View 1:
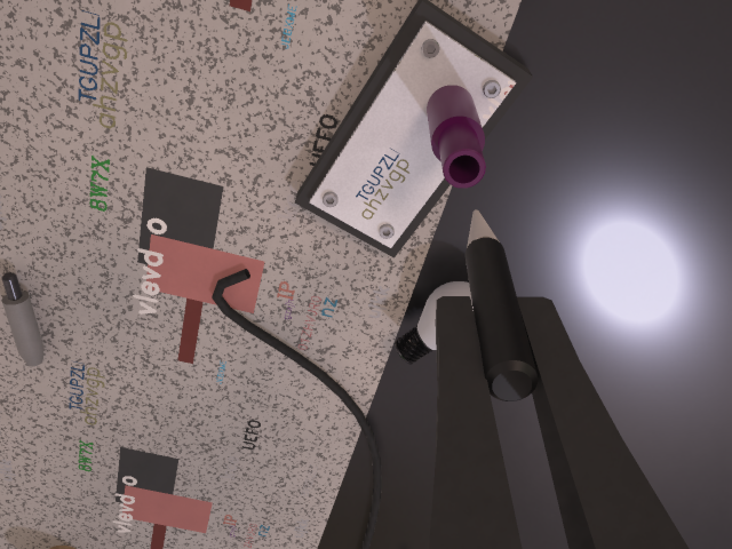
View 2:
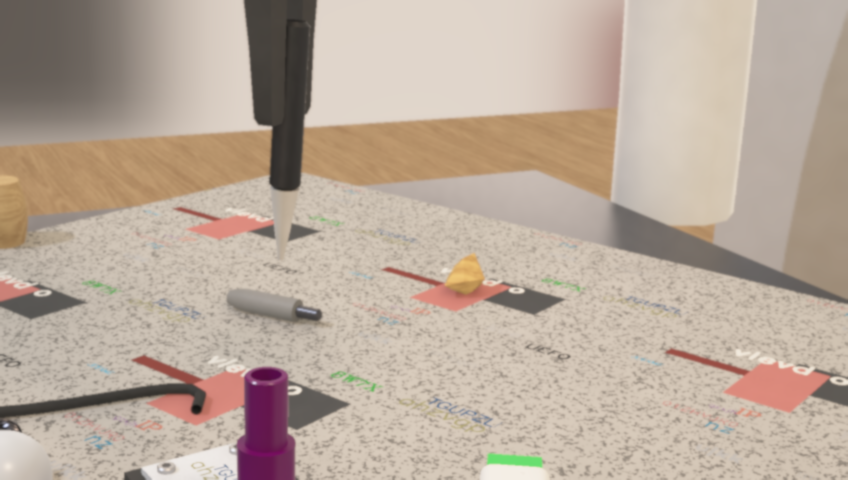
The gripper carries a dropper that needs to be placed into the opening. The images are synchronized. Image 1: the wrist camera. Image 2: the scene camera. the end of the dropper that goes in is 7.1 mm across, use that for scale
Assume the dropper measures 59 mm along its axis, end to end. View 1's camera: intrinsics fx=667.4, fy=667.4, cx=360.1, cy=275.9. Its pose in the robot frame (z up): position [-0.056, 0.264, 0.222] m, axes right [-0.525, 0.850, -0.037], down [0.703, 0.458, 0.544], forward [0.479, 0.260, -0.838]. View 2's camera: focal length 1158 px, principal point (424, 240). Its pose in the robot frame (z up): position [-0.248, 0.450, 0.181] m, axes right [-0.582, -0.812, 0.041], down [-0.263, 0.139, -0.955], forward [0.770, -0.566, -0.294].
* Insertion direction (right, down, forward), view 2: [-0.04, 0.95, 0.29]
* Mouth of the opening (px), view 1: (464, 169)

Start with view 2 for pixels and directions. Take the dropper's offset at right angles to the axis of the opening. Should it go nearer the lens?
No

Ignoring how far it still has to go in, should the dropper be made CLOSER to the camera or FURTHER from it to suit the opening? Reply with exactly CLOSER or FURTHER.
FURTHER
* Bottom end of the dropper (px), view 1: (476, 212)
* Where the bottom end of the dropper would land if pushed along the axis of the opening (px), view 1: (463, 156)
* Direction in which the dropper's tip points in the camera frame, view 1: [0.06, -0.51, 0.86]
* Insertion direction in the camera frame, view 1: [0.04, -0.54, 0.84]
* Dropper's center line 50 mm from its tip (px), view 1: (504, 350)

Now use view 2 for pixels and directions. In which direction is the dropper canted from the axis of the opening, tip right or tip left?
Left

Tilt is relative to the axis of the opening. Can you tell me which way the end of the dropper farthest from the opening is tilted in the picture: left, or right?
Right
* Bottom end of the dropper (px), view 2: (280, 259)
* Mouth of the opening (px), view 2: (266, 374)
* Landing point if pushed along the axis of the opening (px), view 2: (280, 376)
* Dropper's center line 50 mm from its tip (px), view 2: (291, 57)
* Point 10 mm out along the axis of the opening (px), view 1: (468, 185)
